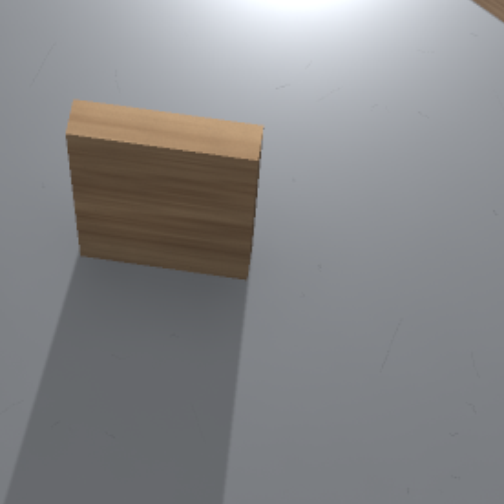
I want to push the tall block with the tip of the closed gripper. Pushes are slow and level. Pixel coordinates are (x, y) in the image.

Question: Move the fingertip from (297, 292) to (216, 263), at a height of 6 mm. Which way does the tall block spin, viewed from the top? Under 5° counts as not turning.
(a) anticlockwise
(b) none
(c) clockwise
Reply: b
